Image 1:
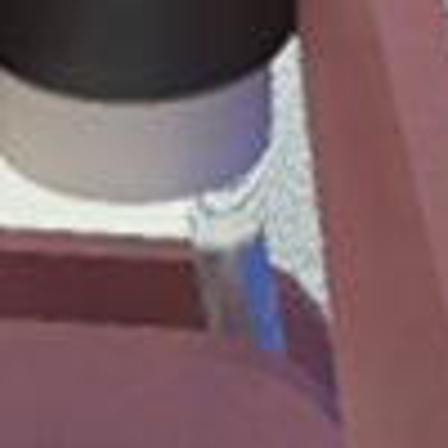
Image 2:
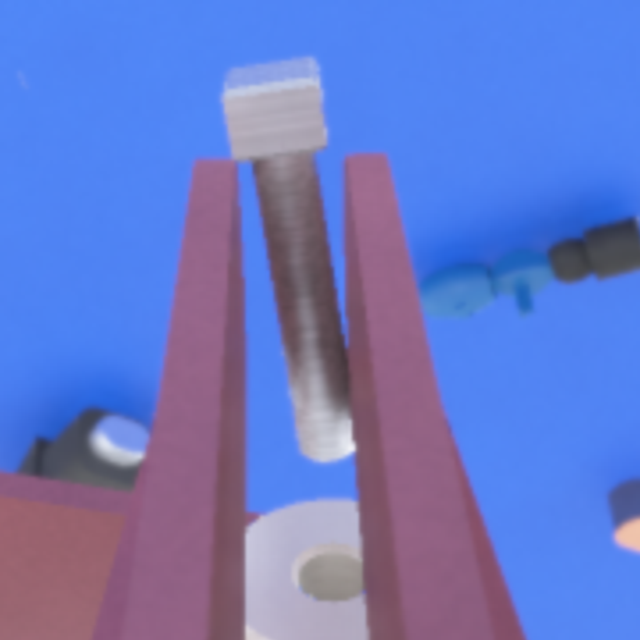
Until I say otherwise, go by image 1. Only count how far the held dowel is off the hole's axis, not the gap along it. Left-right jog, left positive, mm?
6.5 mm
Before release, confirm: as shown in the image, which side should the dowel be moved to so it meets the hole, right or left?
Left
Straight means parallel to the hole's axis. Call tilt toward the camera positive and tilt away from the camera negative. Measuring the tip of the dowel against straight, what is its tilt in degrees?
-7°
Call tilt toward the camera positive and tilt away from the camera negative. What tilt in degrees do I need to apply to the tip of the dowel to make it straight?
+7°
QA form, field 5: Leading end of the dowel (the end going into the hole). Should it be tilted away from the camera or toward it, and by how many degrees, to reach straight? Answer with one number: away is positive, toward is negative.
-7°
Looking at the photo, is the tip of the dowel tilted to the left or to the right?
To the left.
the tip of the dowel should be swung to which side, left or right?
right
